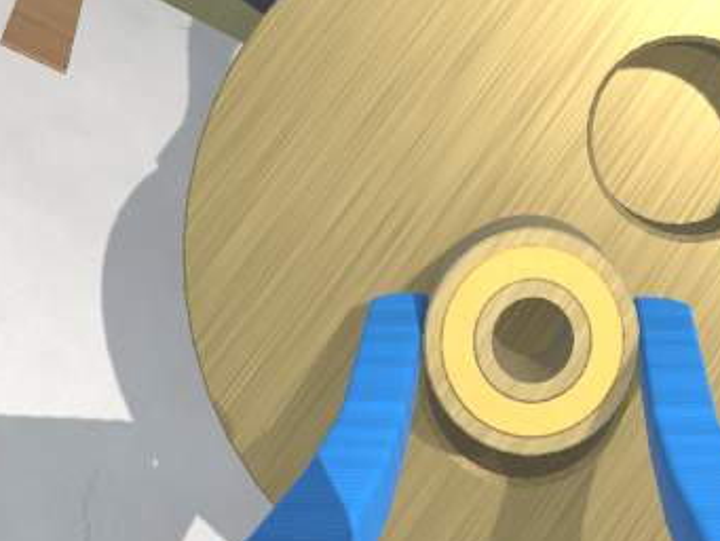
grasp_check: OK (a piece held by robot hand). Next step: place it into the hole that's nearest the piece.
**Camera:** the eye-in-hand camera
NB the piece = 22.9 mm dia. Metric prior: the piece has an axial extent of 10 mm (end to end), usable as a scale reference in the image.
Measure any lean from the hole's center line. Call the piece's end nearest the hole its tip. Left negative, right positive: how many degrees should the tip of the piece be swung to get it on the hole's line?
4°
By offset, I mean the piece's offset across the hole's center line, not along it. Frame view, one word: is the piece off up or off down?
up
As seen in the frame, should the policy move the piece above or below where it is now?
Below
